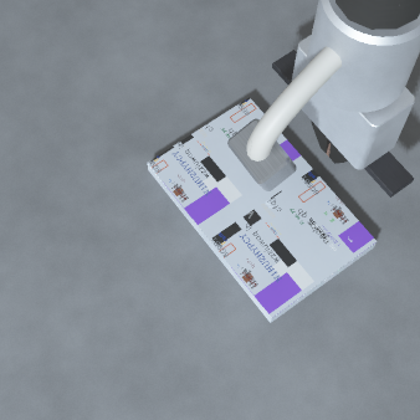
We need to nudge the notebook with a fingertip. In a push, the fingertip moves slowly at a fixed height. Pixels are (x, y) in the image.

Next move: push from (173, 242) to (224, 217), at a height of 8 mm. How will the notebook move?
It slides along with almost no turn.
